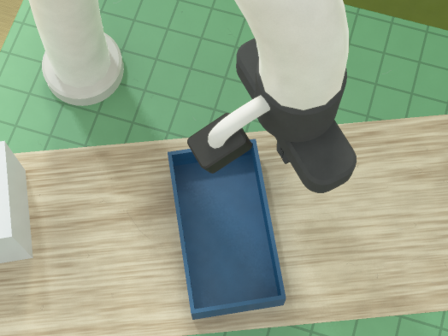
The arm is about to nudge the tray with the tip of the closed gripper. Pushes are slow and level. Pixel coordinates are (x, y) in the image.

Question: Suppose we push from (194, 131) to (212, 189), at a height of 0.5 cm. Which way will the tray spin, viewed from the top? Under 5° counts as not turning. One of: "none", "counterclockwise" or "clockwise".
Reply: none
